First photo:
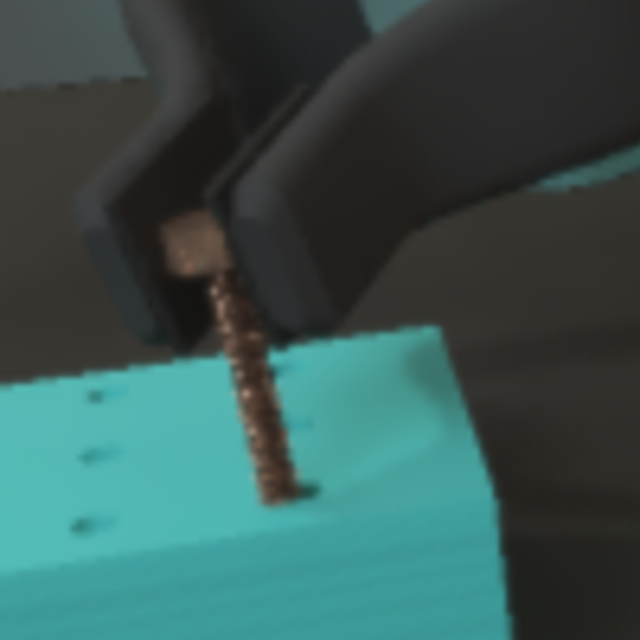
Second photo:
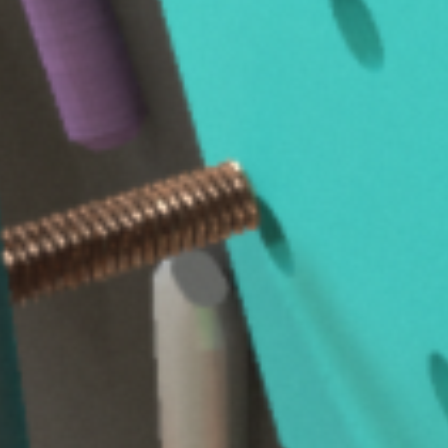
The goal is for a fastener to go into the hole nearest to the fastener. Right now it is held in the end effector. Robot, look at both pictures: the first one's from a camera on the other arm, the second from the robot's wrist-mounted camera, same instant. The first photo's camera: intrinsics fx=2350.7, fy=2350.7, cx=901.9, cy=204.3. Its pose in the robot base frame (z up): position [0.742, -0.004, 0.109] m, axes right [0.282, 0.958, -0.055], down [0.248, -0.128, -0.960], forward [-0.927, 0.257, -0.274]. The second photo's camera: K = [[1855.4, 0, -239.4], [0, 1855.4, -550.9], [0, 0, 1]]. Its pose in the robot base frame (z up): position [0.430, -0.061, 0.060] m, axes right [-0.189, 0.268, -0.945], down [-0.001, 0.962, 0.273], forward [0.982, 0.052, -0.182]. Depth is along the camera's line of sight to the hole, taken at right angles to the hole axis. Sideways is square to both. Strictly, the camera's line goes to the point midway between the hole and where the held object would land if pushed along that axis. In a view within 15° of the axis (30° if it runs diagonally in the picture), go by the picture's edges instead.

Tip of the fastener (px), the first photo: (281,500)
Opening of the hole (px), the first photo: (299,492)
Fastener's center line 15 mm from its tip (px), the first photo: (246,348)
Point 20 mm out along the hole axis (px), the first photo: (272,290)
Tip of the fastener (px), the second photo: (243,193)
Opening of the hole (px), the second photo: (272,235)
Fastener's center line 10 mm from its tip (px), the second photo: (84,244)
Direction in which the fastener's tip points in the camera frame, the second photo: [0.95, -0.19, 0.24]
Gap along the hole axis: 0.3 mm
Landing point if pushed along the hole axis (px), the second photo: (248,192)
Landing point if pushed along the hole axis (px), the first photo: (281,503)

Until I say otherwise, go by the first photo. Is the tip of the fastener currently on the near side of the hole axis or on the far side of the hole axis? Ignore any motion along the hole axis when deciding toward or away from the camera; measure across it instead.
Near side

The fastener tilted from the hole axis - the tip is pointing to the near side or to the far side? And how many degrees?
3° to the near side

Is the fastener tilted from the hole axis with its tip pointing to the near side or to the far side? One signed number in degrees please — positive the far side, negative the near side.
-3

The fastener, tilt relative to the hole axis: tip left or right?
Right

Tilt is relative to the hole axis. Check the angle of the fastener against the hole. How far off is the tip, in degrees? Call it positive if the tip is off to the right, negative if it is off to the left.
+5°
